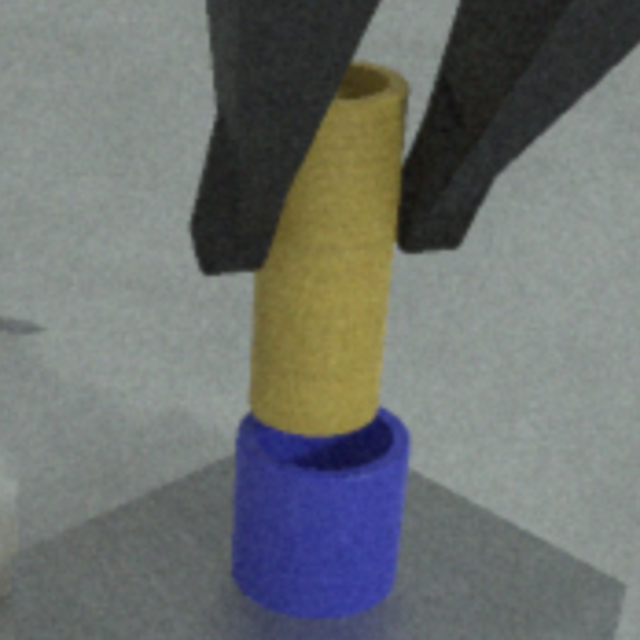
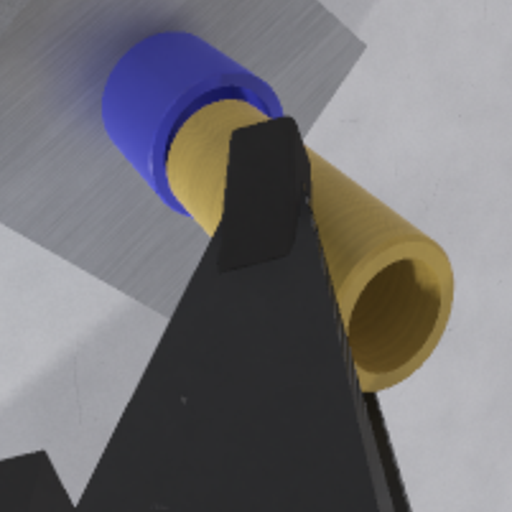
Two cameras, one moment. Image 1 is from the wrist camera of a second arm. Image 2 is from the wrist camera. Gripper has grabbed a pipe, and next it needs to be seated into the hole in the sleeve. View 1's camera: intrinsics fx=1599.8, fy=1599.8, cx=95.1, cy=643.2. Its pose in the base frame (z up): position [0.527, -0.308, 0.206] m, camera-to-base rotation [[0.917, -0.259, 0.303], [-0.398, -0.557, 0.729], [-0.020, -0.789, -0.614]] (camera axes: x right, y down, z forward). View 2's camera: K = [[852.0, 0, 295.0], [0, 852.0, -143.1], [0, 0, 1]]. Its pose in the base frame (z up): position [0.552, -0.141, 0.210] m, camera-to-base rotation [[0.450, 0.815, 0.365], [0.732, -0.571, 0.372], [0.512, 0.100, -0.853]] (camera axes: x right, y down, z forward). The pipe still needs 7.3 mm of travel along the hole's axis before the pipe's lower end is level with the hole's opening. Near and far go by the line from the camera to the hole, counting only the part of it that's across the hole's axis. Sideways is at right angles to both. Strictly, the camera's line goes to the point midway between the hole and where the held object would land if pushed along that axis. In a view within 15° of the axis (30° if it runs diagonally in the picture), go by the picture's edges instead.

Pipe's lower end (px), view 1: [313, 402]
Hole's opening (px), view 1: [323, 433]
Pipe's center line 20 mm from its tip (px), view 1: [321, 279]
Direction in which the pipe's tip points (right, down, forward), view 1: [0.02, 0.79, 0.61]
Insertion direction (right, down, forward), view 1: [0.02, 0.79, 0.61]
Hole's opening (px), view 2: [221, 145]
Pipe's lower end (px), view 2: [220, 155]
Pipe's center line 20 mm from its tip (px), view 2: [279, 209]
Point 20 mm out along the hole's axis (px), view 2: [276, 194]
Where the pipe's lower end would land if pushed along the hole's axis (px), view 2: [202, 139]
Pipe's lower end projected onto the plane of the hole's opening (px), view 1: [310, 444]

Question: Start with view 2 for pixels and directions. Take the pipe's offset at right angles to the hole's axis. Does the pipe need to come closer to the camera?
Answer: No.

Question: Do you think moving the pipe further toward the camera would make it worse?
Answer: Yes
